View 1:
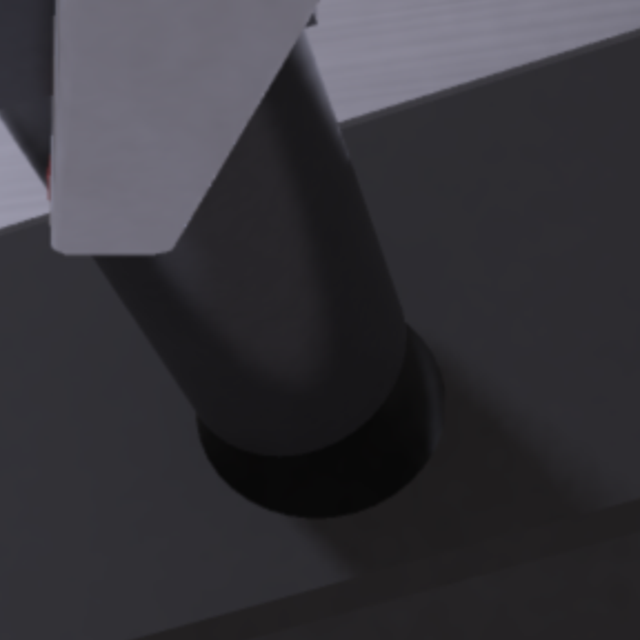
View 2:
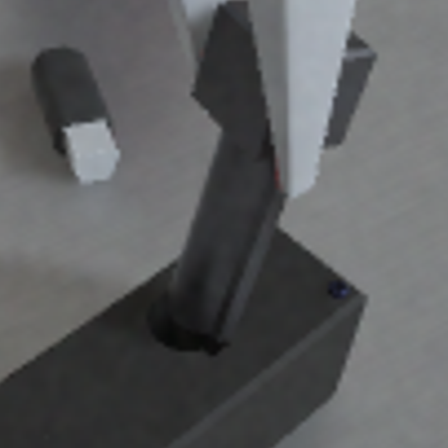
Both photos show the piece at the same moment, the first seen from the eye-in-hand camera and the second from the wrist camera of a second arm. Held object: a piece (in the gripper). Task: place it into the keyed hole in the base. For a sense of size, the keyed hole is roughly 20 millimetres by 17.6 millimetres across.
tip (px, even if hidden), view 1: (293, 353)
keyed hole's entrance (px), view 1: (319, 405)
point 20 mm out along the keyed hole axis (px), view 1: (332, 259)
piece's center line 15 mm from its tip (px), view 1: (245, 256)
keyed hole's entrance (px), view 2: (186, 319)
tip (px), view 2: (199, 309)
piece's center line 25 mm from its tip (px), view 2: (229, 225)
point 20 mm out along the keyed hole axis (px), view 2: (193, 264)
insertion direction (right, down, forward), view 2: [0.01, 0.65, 0.76]
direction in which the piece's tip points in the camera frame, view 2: [-0.17, 0.74, 0.65]
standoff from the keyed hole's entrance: 4.9 mm
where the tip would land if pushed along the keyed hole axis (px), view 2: (197, 322)
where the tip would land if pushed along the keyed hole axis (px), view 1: (291, 385)

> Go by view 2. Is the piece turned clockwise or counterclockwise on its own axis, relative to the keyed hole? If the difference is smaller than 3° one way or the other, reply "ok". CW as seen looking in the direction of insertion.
clockwise

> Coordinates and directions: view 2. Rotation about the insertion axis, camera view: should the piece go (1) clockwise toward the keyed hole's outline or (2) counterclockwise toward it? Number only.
2

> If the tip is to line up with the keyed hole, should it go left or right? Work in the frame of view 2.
left

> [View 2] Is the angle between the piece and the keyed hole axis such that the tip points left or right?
left

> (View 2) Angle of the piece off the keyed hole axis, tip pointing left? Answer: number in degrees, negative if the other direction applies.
9

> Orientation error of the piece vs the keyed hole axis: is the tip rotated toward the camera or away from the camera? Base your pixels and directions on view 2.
toward

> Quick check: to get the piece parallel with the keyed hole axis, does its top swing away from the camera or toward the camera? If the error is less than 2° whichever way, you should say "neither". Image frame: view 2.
toward

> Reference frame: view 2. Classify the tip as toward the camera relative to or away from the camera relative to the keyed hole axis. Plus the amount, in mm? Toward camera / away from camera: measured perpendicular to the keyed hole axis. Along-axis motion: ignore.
toward, 0.3 mm

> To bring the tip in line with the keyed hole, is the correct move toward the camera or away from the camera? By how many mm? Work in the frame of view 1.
toward, 1.5 mm

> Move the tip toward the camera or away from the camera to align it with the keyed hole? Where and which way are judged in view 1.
toward
